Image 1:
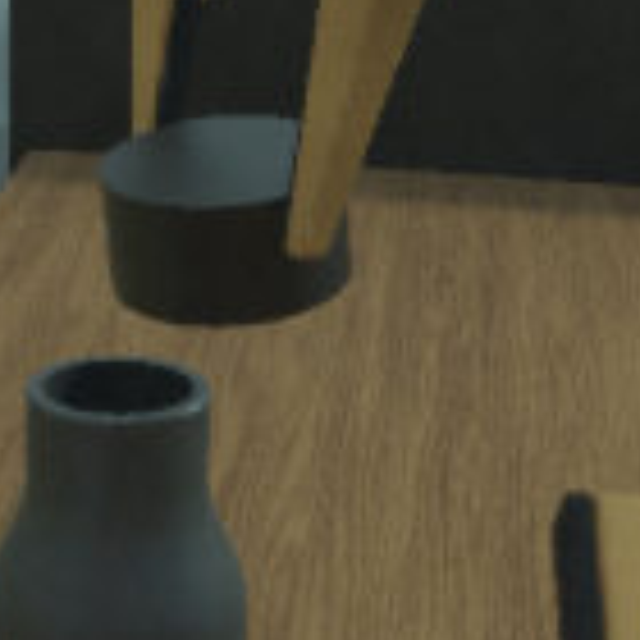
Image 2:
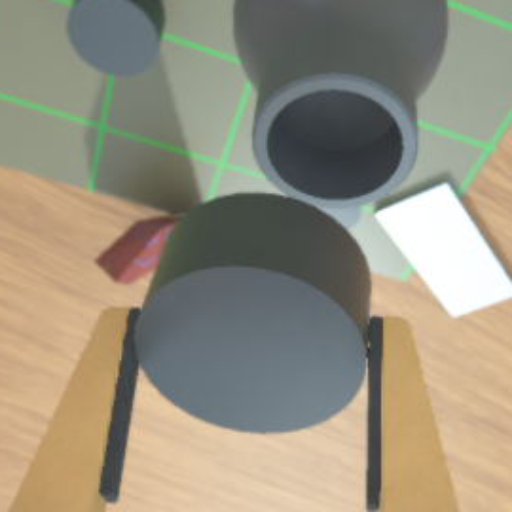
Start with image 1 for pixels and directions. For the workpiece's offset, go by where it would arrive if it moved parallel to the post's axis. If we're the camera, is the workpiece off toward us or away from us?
toward us
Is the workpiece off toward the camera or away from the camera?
toward the camera
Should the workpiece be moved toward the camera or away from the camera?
away from the camera
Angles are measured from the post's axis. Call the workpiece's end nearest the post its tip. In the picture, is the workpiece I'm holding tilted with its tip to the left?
No
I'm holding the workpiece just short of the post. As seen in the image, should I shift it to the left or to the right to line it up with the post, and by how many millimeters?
To the left, 16 mm
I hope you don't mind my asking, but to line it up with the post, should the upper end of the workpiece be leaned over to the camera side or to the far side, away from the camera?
Far side
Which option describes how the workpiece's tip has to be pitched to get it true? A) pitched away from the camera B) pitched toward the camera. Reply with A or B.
B
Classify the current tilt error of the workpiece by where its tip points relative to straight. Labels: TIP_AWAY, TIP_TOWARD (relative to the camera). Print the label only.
TIP_AWAY
